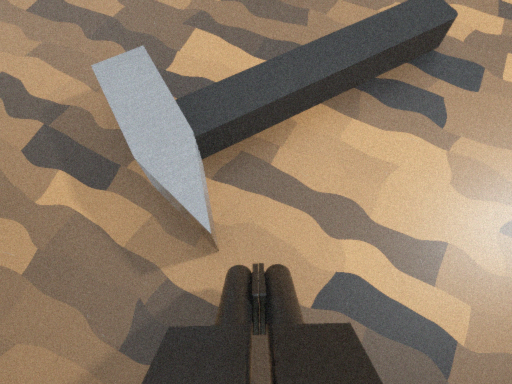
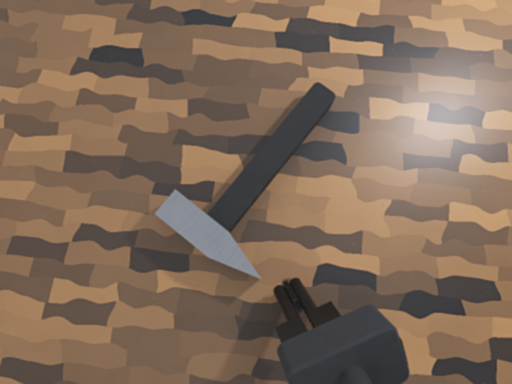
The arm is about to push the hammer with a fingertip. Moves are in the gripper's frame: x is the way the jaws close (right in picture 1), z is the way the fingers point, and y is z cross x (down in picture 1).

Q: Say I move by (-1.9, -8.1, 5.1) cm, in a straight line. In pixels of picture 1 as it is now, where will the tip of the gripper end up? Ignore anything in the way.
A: (220, 102)

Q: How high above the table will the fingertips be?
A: 1.5 cm

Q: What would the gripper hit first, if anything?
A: The hammer
